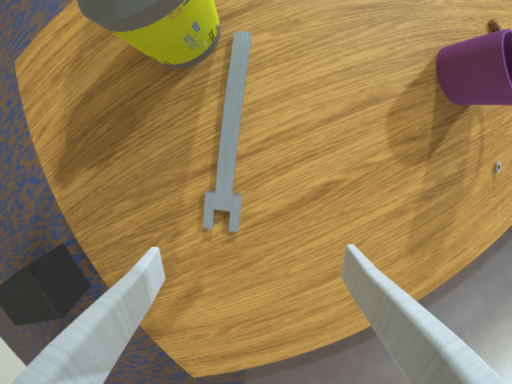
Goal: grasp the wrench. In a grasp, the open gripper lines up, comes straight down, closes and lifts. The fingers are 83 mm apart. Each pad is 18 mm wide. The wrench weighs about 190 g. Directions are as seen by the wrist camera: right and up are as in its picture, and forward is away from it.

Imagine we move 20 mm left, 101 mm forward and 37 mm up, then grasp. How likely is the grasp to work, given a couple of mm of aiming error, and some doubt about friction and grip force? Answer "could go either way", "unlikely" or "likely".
could go either way

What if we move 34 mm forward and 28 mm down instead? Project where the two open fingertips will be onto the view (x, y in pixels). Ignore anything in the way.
(185, 290) and (320, 289)

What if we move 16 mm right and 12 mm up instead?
(193, 239) and (374, 234)
